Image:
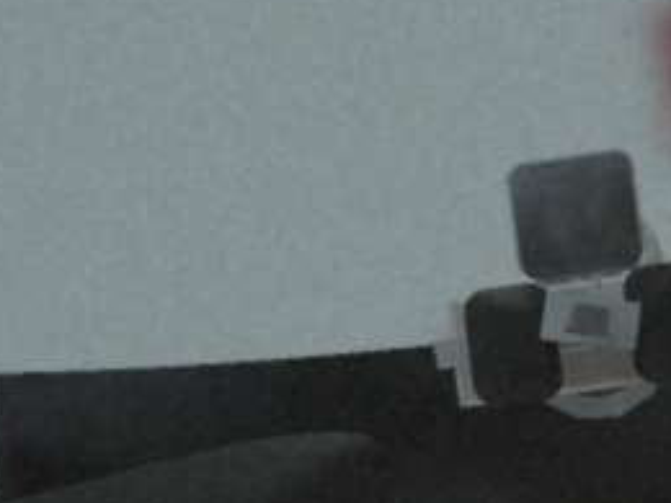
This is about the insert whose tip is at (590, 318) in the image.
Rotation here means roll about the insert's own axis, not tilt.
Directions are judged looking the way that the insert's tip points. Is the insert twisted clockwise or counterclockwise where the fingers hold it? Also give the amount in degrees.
16° counterclockwise
